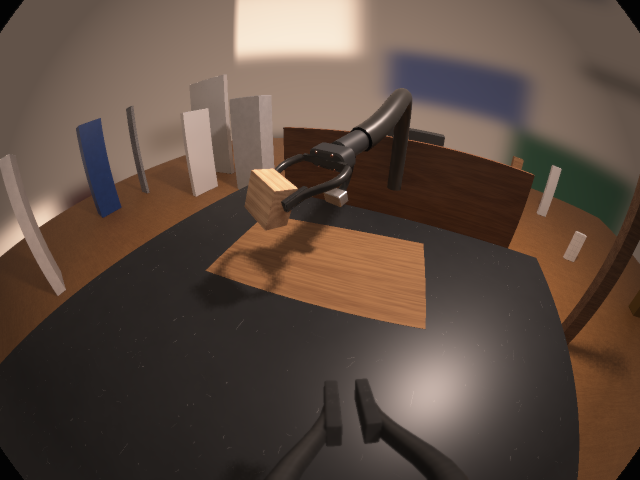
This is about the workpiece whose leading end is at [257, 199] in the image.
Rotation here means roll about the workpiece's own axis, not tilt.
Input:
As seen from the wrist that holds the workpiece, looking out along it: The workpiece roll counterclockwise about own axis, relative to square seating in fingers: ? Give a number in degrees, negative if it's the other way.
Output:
15
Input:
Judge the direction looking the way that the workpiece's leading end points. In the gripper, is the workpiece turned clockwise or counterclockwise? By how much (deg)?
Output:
15° counterclockwise
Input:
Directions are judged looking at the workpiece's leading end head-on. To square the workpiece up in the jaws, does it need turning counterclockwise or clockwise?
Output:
counterclockwise
